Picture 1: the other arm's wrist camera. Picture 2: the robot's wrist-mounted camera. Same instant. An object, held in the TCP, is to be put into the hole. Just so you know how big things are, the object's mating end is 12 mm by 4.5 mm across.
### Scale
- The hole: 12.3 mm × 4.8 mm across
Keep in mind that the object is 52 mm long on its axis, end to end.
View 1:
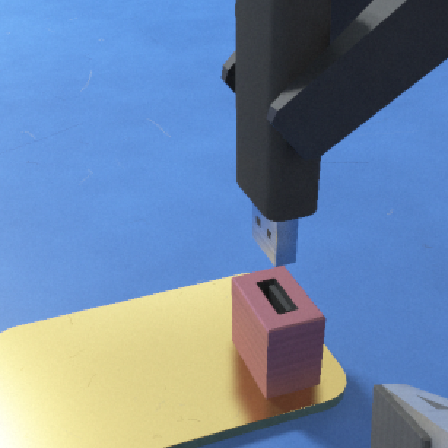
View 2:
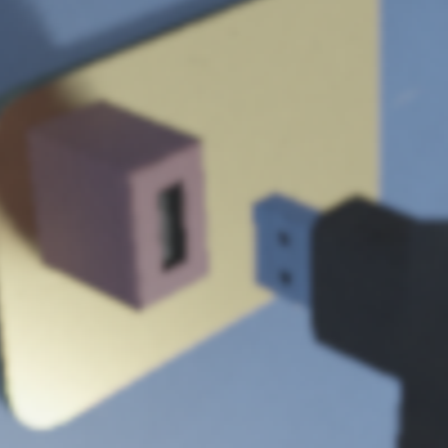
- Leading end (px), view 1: (273, 249)
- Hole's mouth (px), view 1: (276, 295)
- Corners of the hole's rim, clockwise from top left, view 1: (255, 282), (275, 277), (299, 309), (278, 314)
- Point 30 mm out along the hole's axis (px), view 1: (281, 171)
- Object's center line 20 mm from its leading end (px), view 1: (276, 158)
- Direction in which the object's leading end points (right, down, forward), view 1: [0.06, 0.82, 0.57]
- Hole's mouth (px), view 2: (173, 227)
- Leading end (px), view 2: (263, 237)
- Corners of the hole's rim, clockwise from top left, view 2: (156, 191), (184, 178), (189, 261), (162, 275)
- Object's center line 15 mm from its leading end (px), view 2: (354, 276)
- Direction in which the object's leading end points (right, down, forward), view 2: [-0.77, -0.31, 0.56]
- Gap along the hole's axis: 14 mm
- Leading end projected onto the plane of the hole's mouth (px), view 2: (184, 203)
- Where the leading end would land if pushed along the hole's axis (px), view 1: (271, 304)

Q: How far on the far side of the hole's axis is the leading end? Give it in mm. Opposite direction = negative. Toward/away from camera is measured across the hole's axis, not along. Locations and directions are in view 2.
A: 0

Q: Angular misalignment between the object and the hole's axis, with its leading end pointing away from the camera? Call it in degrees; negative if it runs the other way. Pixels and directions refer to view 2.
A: 0

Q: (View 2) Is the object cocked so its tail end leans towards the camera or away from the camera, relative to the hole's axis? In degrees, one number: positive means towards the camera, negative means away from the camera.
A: 0

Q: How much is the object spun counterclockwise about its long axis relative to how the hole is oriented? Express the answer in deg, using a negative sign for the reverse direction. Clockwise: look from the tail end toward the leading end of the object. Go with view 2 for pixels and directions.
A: 0

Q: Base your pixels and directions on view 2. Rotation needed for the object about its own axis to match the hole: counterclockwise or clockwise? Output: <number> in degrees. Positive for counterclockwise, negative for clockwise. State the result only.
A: 0

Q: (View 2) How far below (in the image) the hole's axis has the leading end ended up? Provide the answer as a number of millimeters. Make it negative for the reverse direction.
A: -3

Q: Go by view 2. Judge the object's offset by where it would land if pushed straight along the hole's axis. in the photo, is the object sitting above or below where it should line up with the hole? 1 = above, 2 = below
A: 1
